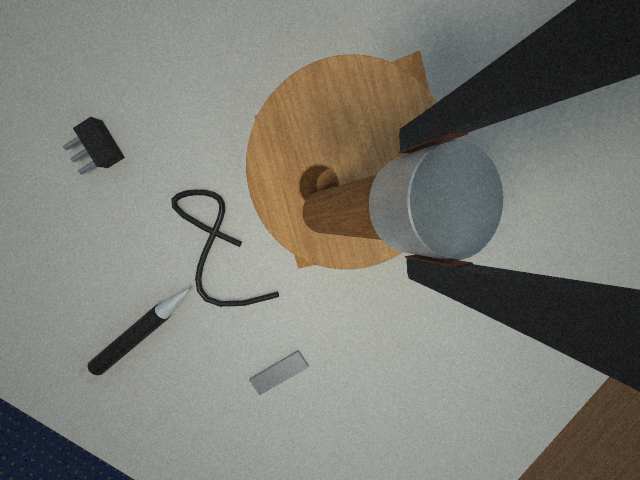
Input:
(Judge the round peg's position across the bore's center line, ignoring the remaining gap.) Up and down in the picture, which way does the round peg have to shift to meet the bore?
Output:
Up

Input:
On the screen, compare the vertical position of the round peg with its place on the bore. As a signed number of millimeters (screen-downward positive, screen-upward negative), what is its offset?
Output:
+17 mm

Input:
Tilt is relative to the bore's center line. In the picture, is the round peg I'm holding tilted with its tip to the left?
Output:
Yes

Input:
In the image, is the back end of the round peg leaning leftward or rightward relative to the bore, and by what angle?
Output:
Rightward, 33°

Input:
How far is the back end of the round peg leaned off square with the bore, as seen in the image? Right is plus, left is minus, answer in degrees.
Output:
33°

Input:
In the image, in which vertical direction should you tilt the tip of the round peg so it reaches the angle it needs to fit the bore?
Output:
Up

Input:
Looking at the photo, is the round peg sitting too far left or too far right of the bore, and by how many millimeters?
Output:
Too far right, 5 mm

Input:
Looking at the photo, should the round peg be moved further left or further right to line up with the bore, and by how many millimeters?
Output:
Further left, 5 mm
